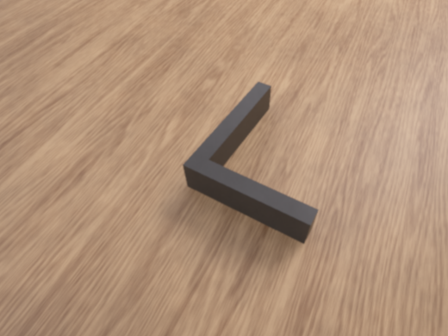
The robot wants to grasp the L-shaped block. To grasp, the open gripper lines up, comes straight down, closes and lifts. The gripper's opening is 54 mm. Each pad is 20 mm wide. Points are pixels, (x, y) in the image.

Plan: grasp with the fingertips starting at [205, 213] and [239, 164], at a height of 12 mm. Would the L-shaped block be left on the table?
No.
